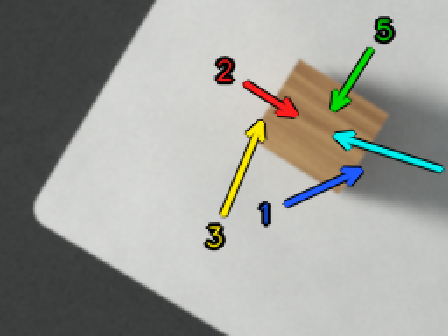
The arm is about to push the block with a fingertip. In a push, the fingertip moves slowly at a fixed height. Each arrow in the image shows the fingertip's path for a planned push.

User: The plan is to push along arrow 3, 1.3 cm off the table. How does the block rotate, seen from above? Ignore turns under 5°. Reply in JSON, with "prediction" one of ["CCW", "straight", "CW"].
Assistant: {"prediction": "CW"}

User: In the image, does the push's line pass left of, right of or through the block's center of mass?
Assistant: Left of it

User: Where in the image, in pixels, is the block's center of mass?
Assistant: [319, 128]

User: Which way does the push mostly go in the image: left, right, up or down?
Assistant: up
